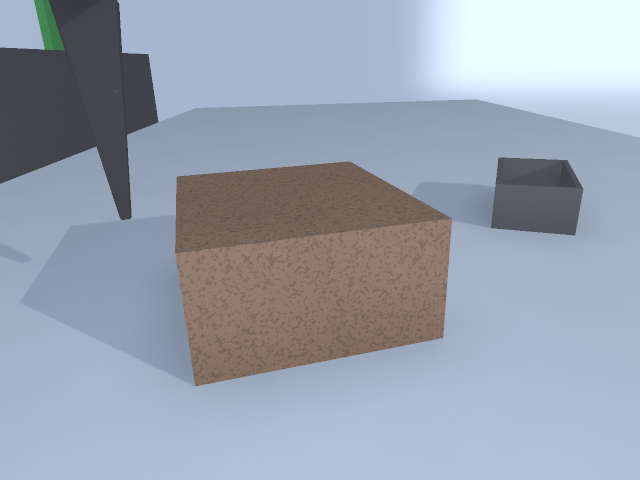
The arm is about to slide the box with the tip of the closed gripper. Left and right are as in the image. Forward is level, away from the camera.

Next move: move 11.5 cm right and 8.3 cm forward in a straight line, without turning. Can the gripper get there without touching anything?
No.
